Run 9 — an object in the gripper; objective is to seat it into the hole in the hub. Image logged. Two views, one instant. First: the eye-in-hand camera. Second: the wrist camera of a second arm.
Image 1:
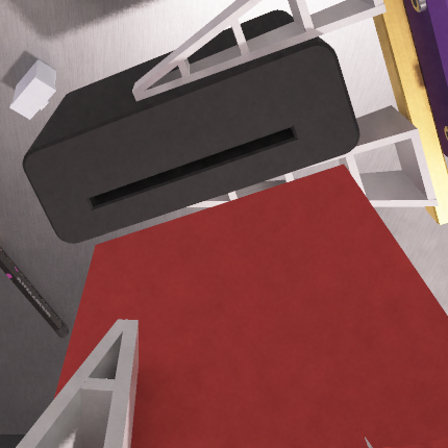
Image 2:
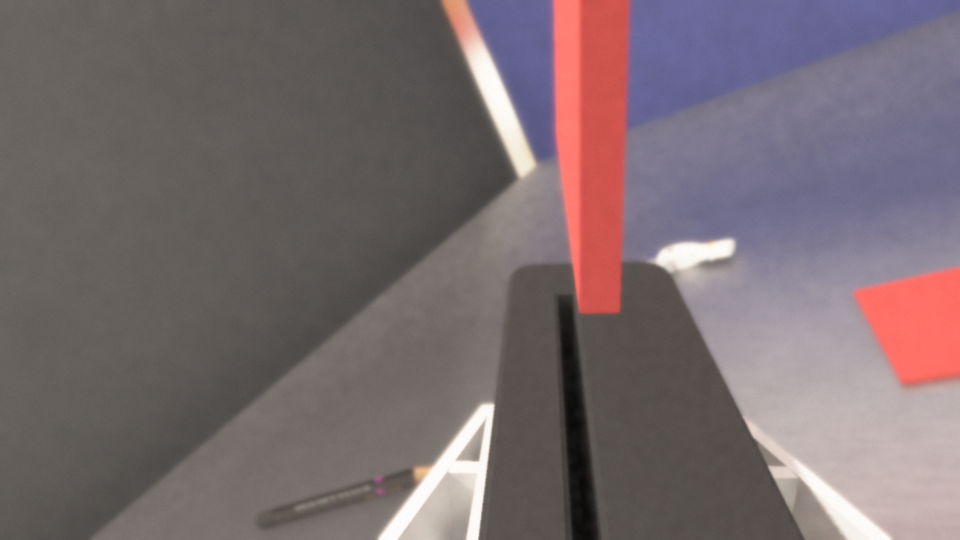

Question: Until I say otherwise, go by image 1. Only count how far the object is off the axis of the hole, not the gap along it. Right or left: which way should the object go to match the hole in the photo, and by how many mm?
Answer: Left, 6 mm
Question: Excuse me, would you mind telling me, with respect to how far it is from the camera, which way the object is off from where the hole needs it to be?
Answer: Too near the camera
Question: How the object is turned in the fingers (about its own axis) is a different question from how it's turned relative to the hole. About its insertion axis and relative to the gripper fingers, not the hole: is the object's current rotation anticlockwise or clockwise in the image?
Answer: anticlockwise
